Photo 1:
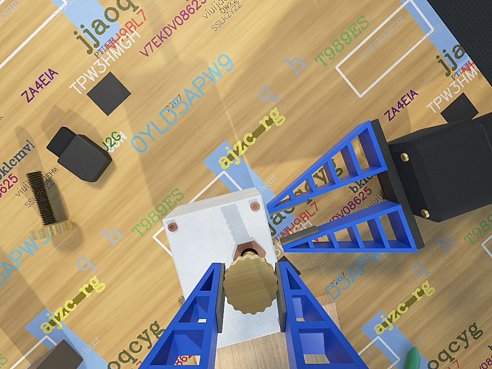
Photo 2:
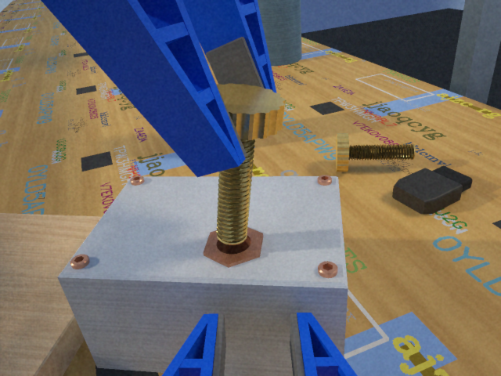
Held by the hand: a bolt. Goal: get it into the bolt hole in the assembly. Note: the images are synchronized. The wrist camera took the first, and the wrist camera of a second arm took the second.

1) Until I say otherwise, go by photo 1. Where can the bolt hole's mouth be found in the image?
[249, 257]

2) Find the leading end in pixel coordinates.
[249, 259]

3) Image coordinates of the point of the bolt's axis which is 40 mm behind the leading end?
[250, 281]

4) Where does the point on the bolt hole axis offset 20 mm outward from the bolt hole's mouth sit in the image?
[252, 271]

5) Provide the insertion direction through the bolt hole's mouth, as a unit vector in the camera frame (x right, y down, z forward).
[-0.05, -0.09, 0.99]

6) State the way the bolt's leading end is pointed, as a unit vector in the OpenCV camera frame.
[0.01, 0.05, 1.00]

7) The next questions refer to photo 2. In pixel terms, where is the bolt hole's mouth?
[233, 242]

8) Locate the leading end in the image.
[231, 236]

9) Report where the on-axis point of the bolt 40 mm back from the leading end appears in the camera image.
[239, 119]

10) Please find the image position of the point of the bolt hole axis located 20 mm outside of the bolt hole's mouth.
[226, 190]

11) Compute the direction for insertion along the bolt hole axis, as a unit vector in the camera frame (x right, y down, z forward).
[0.08, 0.85, 0.52]

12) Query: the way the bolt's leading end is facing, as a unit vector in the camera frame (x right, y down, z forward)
[-0.07, 0.85, 0.52]

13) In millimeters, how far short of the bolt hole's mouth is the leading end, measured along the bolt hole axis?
3 mm

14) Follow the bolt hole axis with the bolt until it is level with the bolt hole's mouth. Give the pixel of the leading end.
[232, 242]

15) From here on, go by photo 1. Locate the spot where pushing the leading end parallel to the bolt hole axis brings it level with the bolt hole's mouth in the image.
[249, 257]
